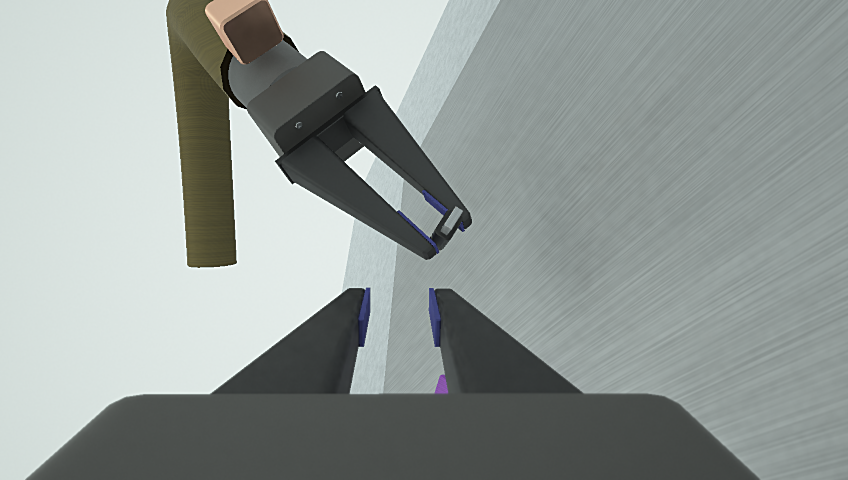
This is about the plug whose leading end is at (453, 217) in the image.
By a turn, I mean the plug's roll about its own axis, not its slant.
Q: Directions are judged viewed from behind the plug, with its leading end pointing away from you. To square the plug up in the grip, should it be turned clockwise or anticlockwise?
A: Anticlockwise
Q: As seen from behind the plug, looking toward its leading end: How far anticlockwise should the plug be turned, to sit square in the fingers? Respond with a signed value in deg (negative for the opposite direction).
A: 17
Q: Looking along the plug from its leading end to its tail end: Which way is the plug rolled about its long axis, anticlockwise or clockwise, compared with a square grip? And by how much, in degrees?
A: Anticlockwise, 17°
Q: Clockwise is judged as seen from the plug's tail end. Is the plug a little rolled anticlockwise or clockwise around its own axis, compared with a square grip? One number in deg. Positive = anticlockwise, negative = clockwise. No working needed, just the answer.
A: -17
